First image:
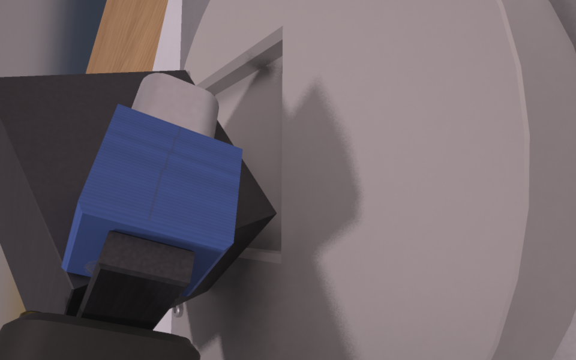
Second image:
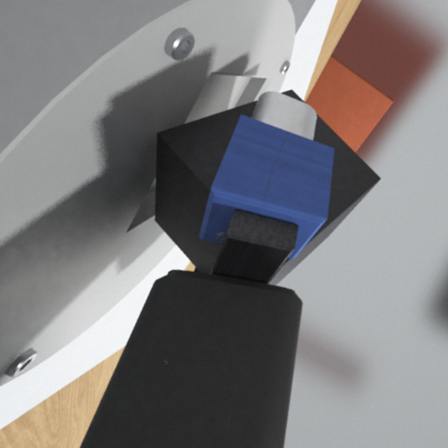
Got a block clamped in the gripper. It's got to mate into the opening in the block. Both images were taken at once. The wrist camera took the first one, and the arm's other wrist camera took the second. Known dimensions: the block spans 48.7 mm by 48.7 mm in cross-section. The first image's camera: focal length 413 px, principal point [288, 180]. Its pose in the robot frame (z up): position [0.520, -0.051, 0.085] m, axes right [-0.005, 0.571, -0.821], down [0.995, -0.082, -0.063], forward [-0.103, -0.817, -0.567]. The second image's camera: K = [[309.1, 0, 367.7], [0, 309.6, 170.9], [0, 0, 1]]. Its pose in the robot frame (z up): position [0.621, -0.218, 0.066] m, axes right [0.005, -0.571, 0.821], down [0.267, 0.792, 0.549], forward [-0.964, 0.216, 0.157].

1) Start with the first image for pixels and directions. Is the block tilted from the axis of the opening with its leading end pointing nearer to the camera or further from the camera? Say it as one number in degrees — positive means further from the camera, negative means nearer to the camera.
10

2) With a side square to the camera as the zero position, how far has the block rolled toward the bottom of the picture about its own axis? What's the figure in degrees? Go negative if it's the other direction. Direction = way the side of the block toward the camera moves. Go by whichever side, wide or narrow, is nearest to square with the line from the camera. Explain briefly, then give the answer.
Across its leading end, its midline runs from [162, 127] to [238, 257]
Square to the camera, that would run from [176, 109] to [219, 266]
So it's rolled about 27° toward the top of the picture
Answer: -27

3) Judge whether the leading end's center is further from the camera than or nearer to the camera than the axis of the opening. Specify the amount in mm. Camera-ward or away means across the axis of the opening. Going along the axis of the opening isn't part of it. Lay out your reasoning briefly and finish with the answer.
The first image: leading end at [198, 188], opening at [227, 156]
The second image: leading end at [223, 153], opening at [213, 140]
Let g be the gap along the axis, d the offset away from the first image's camera, and s the offset downward in the first image
s ≈ 10.4 mm
In the first image it looks 7.7 mm out along the axis: 0.9 g + 0.44 d - 0.02 s = 7.7
In the second image it looks 2.0 mm across the axis (down is positive): -0.96 d + 0.27 s = 2.0
Solving: g = 8.4 mm, d = 0.8 mm
Answer: Further, 0.8 mm

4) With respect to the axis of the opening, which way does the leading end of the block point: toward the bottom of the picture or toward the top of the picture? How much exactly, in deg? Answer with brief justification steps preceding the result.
Leading end at [198, 188]
30 mm back along its center line: [96, 215]
If it were straight, that would be at [88, 182]
The difference has a component of 31.4 px toward the bottom of the picture
At about 3.92 px/mm, that's 31.4 / 3.92 = 8.0 mm
Its back end leans asin(8.0 / 30) = 15° that way, so its leading end points toward the top of the picture
Answer: Up, 15 degrees

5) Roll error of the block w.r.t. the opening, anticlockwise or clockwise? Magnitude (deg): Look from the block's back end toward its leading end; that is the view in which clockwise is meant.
Anticlockwise, 30 degrees

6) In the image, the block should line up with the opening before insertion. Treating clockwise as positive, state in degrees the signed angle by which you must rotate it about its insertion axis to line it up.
+30°

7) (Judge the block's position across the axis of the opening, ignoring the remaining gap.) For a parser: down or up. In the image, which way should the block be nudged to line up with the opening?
up

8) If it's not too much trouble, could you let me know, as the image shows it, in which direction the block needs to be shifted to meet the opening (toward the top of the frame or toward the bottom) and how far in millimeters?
Toward the top of the frame, 10.4 mm
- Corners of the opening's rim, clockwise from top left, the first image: [194, 91], [278, 35], [276, 254], [190, 244]
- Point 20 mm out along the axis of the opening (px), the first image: [163, 149]
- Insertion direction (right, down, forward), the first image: [0.82, 0.06, 0.57]
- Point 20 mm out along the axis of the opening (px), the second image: [257, 168]
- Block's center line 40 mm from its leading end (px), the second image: [297, 232]
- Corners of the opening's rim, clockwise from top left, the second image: [212, 77], [270, 80], [214, 176], [132, 225]
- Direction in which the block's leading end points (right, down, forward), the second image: [-0.70, -0.71, 0.10]
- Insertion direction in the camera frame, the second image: [-0.82, -0.55, -0.16]
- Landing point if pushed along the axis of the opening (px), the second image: [203, 140]
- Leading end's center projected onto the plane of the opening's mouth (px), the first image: [223, 189]

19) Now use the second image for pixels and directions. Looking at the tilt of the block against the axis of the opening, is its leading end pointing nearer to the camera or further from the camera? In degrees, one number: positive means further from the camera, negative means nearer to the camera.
12

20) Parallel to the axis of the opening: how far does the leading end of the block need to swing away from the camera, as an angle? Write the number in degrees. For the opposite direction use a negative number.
-12
